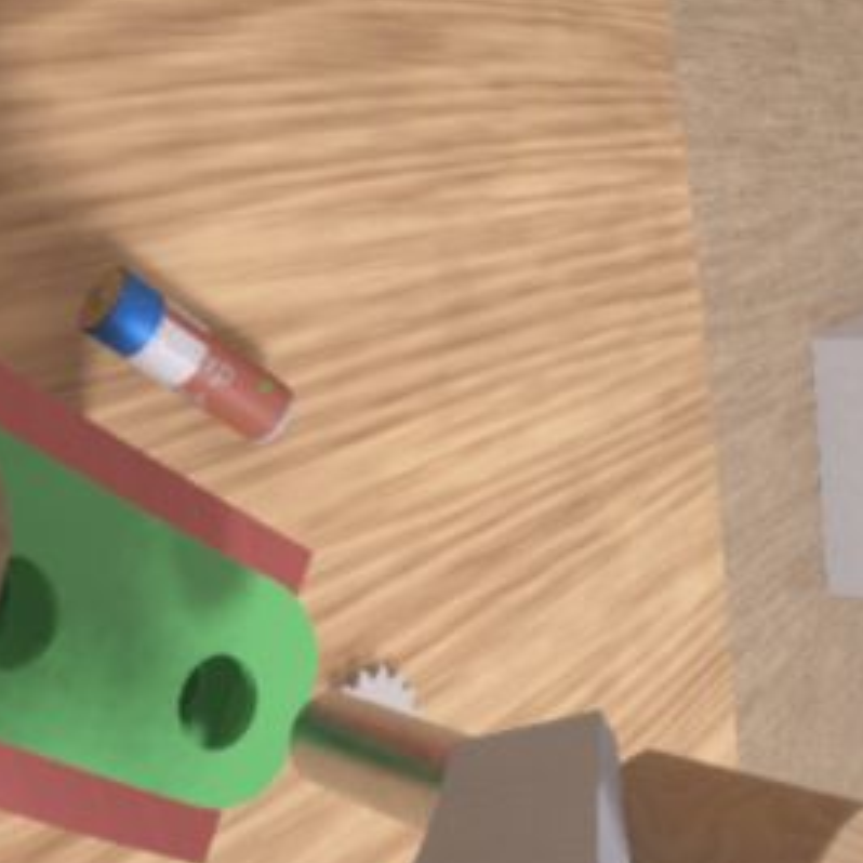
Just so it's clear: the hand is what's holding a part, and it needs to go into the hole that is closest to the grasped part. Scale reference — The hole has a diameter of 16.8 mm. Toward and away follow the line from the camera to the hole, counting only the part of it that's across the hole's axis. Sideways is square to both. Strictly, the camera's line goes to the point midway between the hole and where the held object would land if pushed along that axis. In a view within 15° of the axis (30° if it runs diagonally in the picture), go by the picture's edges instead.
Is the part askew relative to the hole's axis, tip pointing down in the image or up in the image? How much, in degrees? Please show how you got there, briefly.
Tip at (327, 737)
50 mm back along its center line: (594, 836)
If it were straight, that would be at (606, 820)
The difference has a component of 18.1 px down in the image
At about 8.1 px/mm, that's 18.1 / 8.1 = 2.2 mm
Its rear end leans asin(2.2 / 50) = 3° that way, so its tip points up in the image
Answer: Up, 3 degrees
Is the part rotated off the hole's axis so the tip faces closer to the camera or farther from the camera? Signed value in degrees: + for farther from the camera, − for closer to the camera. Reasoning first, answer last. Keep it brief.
Tip at (327, 737)
50 mm back along its center line: (594, 836)
If it were straight, that would be at (606, 820)
The difference has a component of 7.4 px closer to the camera
At about 4.15 px/mm, that's 7.4 / 4.15 = 1.8 mm
Its rear end leans asin(1.8 / 50) = 2° that way, so its tip points farther from the camera
Answer: +2
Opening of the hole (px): (219, 702)
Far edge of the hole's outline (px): (254, 715)
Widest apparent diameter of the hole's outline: 99 px
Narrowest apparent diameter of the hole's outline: 77 px
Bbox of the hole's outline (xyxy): [178, 653, 257, 750]
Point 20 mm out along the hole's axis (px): (296, 729)
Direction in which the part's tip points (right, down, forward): [-0.79, -0.07, 0.61]
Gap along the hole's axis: 26.8 mm
